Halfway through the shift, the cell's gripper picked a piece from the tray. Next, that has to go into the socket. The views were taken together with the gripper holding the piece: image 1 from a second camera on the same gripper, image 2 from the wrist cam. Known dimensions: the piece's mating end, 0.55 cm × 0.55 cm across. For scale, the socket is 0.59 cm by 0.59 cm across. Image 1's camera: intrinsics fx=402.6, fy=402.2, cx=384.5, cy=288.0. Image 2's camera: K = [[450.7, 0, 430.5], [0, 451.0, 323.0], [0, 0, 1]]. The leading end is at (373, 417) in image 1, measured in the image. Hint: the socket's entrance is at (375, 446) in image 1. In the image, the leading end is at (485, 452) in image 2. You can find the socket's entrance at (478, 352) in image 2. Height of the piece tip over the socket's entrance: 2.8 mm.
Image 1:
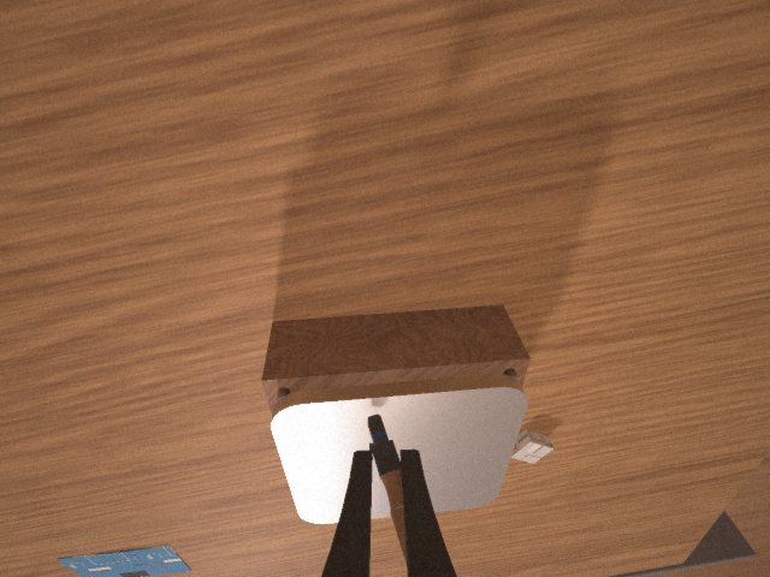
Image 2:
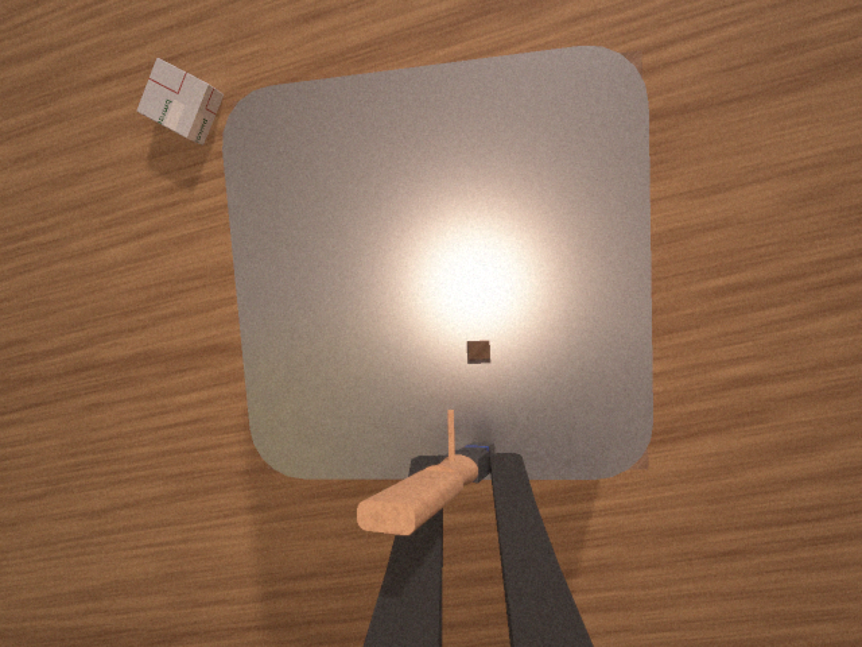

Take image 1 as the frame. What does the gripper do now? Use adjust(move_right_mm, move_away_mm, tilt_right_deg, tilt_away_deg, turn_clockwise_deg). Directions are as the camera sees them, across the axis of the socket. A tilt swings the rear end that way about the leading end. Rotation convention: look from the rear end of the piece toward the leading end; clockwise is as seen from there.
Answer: adjust(0.2, 25.5, -13, -13, 1)
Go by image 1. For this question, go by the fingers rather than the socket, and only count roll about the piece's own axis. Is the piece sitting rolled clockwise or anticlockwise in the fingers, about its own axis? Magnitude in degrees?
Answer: Clockwise, 2°
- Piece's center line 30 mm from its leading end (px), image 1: (398, 495)
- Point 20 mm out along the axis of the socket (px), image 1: (379, 491)
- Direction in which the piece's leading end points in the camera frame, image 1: [-0.32, -0.72, 0.61]
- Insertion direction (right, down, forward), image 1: [-0.09, -0.60, 0.79]
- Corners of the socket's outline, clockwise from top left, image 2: (466, 341), (489, 340), (490, 363), (467, 364)
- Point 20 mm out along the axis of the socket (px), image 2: (475, 367)
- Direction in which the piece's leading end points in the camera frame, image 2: [0.36, 0.10, 0.93]
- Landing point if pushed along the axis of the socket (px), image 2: (485, 448)
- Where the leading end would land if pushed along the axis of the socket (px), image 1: (372, 411)
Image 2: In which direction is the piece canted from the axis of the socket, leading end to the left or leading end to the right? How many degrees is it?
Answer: Right, 15°
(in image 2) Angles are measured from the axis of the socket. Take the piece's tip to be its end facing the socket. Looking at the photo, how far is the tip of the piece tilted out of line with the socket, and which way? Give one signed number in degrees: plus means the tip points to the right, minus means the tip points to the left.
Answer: 15°
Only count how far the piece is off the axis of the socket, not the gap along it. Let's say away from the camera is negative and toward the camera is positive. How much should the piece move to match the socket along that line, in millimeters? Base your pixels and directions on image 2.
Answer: +25.1 mm
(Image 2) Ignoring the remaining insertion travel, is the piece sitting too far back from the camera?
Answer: Yes.
